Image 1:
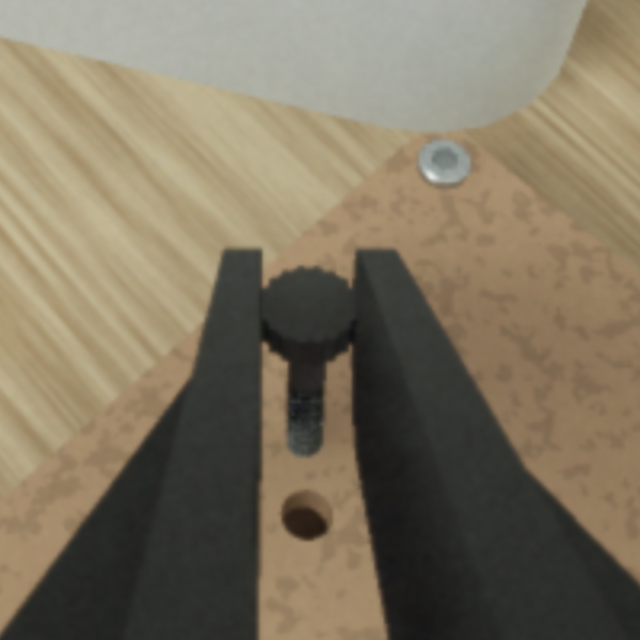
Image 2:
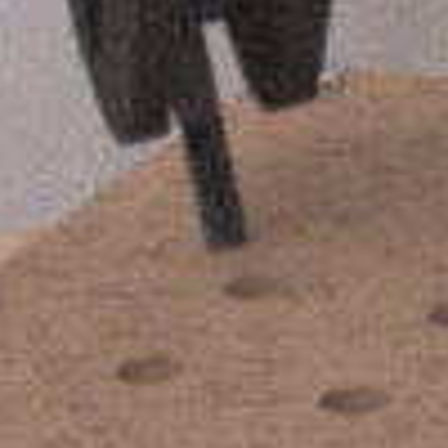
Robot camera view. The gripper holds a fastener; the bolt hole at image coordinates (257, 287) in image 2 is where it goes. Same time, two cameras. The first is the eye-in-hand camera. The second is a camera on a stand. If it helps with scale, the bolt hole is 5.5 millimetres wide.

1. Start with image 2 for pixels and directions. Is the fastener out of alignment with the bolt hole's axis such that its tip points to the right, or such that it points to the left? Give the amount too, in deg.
Right, 6.1°
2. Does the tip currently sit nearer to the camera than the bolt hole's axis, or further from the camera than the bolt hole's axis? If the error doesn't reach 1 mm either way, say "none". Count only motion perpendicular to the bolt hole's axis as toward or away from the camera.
Further
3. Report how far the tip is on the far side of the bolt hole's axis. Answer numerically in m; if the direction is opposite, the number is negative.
+0.0075
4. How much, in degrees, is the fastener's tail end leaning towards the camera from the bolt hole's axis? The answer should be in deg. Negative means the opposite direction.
-10.5
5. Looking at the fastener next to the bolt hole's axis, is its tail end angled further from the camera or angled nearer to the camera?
Further
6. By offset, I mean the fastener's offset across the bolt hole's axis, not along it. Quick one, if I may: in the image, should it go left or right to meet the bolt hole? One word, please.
right
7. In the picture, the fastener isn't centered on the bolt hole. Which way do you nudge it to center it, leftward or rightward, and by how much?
Rightward, 2.0 mm
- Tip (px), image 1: (304, 443)
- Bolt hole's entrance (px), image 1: (307, 515)
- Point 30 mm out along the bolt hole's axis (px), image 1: (337, 392)
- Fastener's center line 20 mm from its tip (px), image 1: (308, 323)
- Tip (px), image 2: (228, 246)
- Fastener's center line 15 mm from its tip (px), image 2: (190, 75)
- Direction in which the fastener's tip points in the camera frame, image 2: [0.23, 0.97, 0.07]
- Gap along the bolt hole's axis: 0.0008 m
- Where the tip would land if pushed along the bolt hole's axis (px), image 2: (229, 255)
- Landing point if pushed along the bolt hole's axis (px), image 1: (303, 446)
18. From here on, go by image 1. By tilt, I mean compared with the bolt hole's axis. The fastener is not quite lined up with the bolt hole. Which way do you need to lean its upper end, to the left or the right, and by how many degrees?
To the right, 6.1°
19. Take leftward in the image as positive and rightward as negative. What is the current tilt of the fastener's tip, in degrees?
-6.1°
